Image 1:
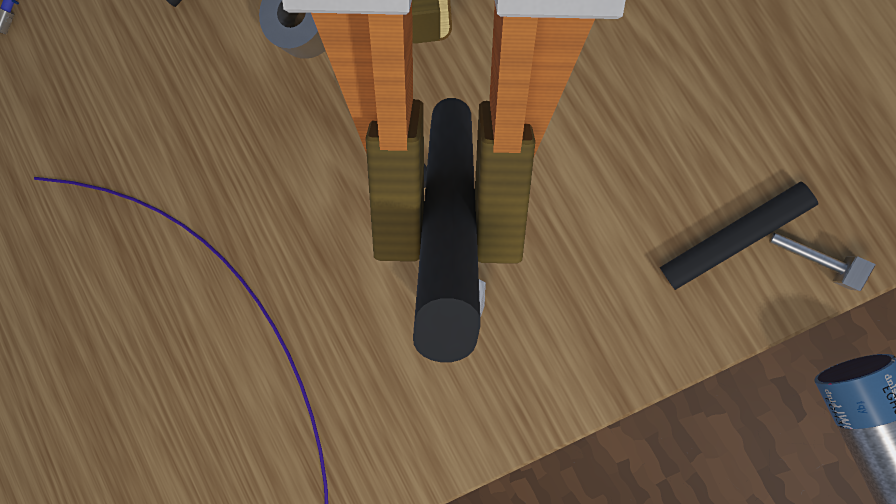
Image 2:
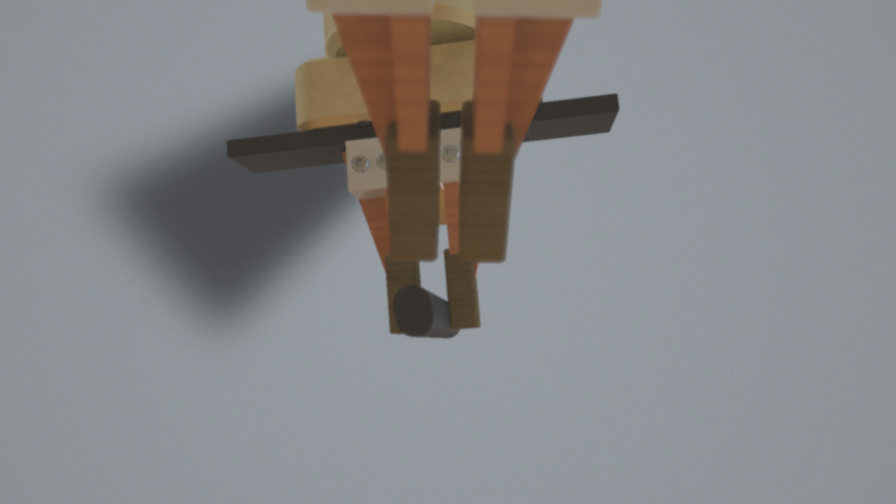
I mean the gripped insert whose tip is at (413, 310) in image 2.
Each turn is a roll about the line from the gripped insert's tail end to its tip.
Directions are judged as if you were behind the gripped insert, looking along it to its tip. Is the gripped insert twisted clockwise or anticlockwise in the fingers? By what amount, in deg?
Clockwise, 6°

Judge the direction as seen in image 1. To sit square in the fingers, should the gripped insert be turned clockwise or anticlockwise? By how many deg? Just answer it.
Anticlockwise, 6°

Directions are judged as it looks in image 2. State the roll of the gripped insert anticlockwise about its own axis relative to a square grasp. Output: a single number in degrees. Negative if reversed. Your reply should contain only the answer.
6

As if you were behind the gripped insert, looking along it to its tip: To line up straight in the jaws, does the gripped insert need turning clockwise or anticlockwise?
Anticlockwise

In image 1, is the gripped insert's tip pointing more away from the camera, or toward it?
Away

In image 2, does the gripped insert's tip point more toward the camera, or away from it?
Toward
